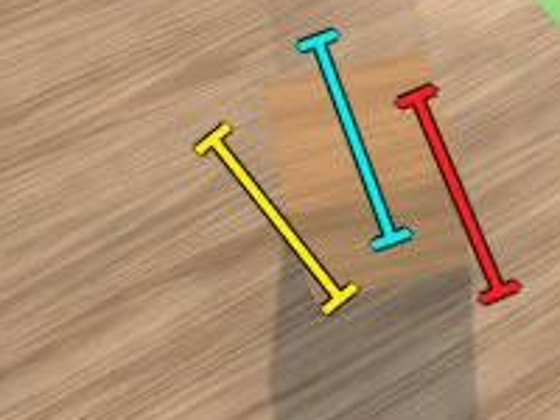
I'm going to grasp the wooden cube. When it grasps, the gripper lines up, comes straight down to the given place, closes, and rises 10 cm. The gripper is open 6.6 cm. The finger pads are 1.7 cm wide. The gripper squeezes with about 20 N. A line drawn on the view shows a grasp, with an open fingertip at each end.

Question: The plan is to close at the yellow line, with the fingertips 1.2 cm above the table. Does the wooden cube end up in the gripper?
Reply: No
